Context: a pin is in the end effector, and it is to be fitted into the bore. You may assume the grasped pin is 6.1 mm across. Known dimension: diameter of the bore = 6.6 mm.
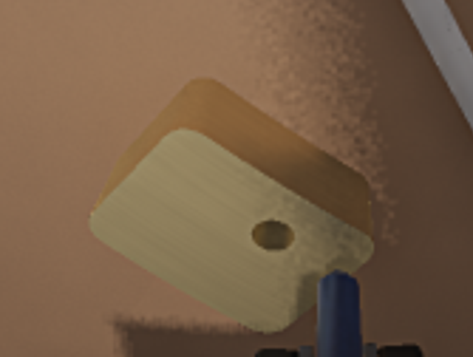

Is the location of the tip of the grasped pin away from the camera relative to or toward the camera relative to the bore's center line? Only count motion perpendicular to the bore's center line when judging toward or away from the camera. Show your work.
Tip at [337, 271], bore at [272, 235]
Gap along the axis ≈ 3.6 mm
Pushed straight in, it lands at [337, 257]
Its miss has a component of 18.6 px away from the camera
Scale that way ≈ 4.54 px/mm
Offset = 18.6 / 4.54 = 4.1 mm
=> Away
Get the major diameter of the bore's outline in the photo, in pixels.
43 px
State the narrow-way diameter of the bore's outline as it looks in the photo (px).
31 px
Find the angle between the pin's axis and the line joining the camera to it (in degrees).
42°
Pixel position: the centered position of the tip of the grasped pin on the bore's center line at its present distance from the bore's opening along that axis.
[271, 249]
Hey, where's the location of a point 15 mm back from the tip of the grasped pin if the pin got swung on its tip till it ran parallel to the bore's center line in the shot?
[338, 337]
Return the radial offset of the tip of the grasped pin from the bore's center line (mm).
10.9 mm
